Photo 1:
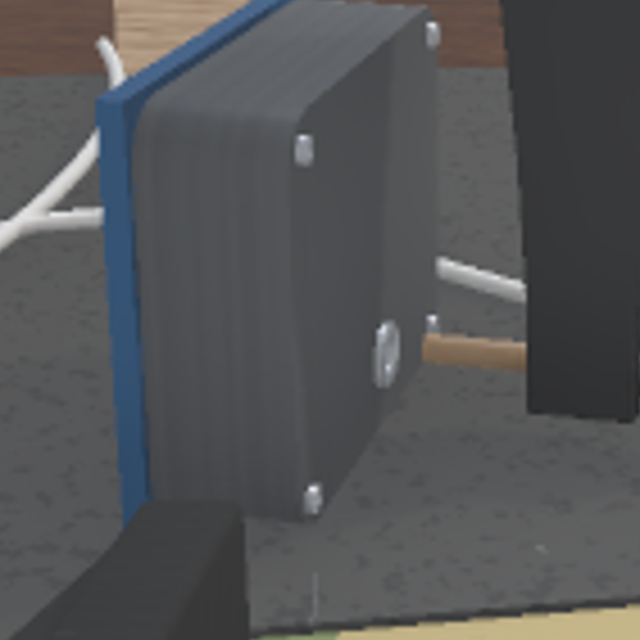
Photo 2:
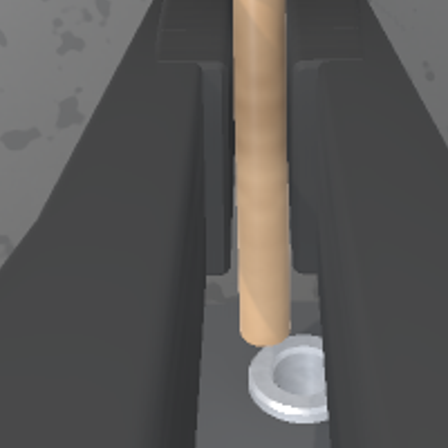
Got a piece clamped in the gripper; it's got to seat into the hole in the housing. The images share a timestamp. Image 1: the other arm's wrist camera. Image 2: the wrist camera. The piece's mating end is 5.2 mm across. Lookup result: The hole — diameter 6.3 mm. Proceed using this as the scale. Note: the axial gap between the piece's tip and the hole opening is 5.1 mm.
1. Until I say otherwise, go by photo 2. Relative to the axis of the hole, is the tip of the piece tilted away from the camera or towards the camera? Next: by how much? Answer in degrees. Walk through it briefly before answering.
If it were straight, the piece would be seen about 52° from end-on
It's seen about 52° from end-on
Its back end leans 52 - 52 = 0°
Answer: 0 degrees
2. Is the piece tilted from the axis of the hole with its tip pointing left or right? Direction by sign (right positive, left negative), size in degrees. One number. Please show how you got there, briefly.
Tip at (265, 329)
30 mm back along its center line: (259, 56)
If it were straight, that would be at (263, 56)
The difference has a component of 3.7 px left
At about 10.41 px/mm, that's 3.7 / 10.41 = 0.4 mm
Its back end leans asin(0.4 / 30) = 1° that way, so its tip points right
Answer: 1
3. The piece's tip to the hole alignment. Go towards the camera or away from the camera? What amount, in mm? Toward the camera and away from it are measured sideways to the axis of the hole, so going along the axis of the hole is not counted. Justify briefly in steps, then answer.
Photo 2: tip at (265, 329), hole at (303, 370)
Photo 1: tip at (426, 348), hole at (390, 355)
Let g be the gap along the axis, d the offset away from photo 2's camera, and s the offset to the right in photo 2
s ≈ -3.9 mm
In photo 2 it looks 3.7 mm out along the axis: 0.77 g + 0.63 d + 0.01 s = 3.7
In photo 1 it looks -1.9 mm across the axis (down is positive): 0.92 d + 0.4 s = -1.9
Solving: g = 5.2 mm, d = -0.4 mm
Answer: 0.4 mm away
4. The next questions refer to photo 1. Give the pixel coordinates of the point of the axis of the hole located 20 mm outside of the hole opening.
(504, 366)
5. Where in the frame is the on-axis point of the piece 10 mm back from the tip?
(482, 353)
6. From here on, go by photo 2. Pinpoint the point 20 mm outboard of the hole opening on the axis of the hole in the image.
(304, 196)
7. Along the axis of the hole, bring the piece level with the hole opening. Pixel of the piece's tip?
(265, 372)
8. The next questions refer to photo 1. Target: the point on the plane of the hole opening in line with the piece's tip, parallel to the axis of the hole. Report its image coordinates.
(397, 345)
